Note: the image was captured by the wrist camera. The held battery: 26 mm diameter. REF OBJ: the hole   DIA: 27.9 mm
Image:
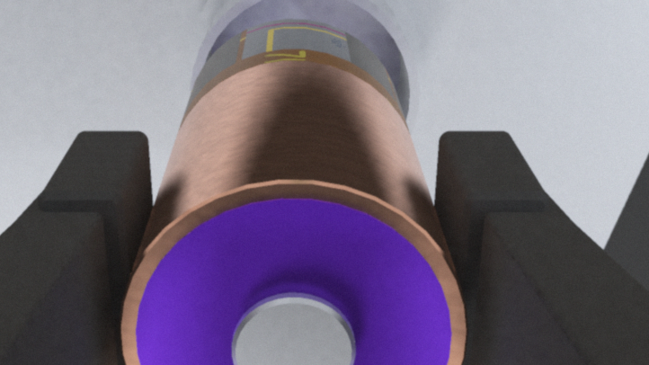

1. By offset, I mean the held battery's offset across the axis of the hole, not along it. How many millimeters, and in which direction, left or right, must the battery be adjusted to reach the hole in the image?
1 mm, right

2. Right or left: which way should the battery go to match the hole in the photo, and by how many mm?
Right, 1 mm
